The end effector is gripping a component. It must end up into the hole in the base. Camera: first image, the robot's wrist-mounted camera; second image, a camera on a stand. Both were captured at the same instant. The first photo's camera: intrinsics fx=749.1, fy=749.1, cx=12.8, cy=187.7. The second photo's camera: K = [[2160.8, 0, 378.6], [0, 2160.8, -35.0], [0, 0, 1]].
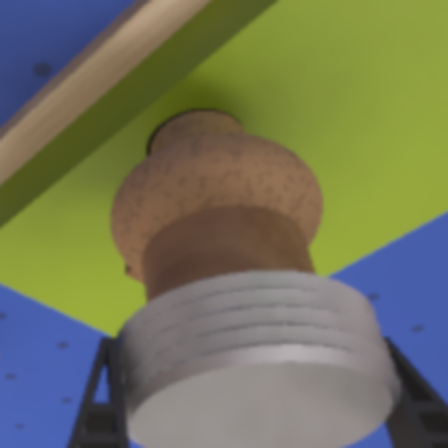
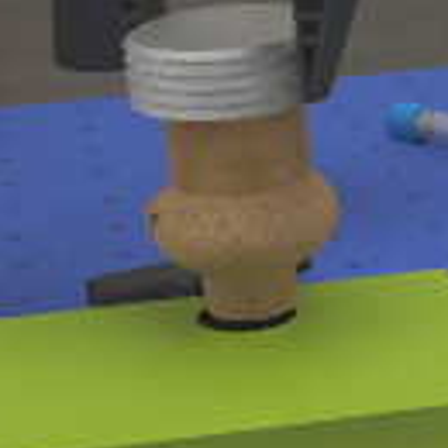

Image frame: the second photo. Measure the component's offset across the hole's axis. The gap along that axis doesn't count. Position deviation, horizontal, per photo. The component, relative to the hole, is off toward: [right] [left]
Right
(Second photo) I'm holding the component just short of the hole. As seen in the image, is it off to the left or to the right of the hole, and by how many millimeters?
To the right, 1.4 mm
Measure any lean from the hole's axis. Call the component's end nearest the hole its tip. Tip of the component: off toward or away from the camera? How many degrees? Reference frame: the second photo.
Away, 2°
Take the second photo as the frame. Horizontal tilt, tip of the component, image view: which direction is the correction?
Left
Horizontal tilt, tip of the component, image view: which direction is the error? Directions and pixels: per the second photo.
Right
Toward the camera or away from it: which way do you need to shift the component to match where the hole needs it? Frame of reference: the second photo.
Toward
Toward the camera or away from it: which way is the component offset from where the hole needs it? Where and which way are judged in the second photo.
Away
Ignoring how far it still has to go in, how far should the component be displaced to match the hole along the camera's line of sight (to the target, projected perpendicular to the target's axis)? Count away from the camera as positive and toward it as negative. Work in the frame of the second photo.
-1.7 mm
